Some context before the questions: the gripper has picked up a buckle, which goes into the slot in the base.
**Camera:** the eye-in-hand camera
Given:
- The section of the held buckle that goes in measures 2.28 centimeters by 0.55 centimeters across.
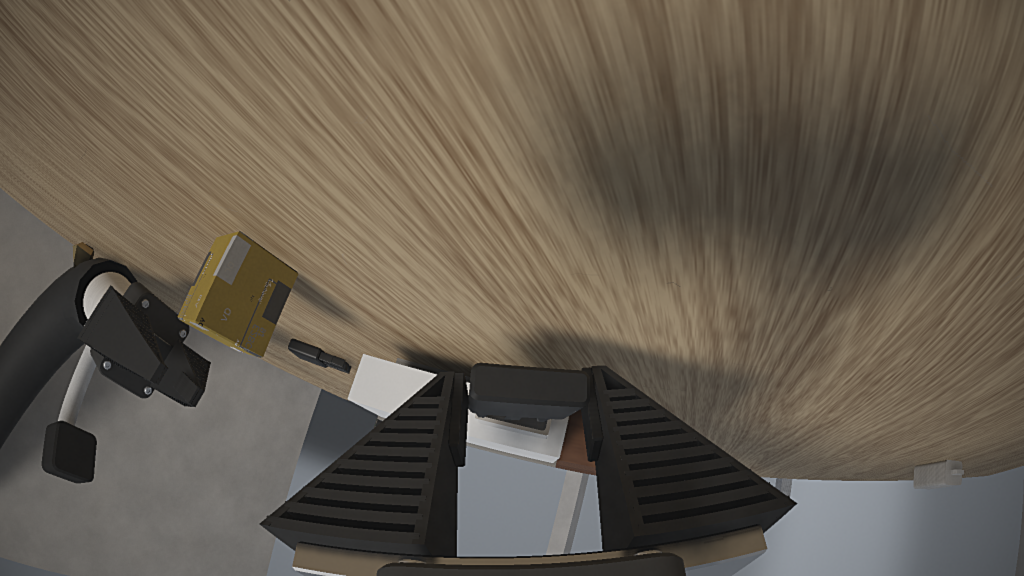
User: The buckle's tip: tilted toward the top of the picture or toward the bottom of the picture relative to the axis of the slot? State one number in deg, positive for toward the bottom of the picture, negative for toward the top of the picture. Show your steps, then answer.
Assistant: Tip at (511, 411)
30 mm back along its center line: (525, 393)
If it were straight, that would be at (507, 390)
The difference has a component of 2.3 px toward the bottom of the picture
At about 4.07 px/mm, that's 2.3 / 4.07 = 0.6 mm
Its back end leans asin(0.6 / 30) = 1° that way, so its tip points toward the top of the picture
Answer: -1
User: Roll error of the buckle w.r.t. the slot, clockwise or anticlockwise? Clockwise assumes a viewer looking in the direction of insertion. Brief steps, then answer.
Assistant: Across its tip, its midline runs from (478, 408) to (544, 413)
Matched to the slot, that would run from (479, 402) to (543, 419)
So it's rolled about 11° anticlockwise
Answer: anticlockwise
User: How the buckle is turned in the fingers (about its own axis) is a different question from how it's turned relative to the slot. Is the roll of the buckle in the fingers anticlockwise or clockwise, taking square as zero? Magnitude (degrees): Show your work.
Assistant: Across its tip, its midline runs from (478, 408) to (544, 413)
Square in the fingers, that would run from (477, 411) to (544, 410)
So it's rolled about 5° clockwise
Answer: clockwise, 5°
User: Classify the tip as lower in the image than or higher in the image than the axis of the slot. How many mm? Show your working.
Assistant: Tip at (511, 411), slot at (514, 415)
Gap along the axis ≈ 19.4 mm
Pushed straight in, it lands at (513, 420)
Its miss has a component of 5.2 px toward the bottom of the picture
Scale that way ≈ 2.81 px/mm
Offset = 5.2 / 2.81 = 1.9 mm
Answer: lower, 1.9 mm
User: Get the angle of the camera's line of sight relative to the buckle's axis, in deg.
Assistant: 10°
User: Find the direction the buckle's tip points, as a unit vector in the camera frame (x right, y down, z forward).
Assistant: [-0.11, 0.41, 0.90]
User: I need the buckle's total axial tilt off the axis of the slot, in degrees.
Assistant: 8°
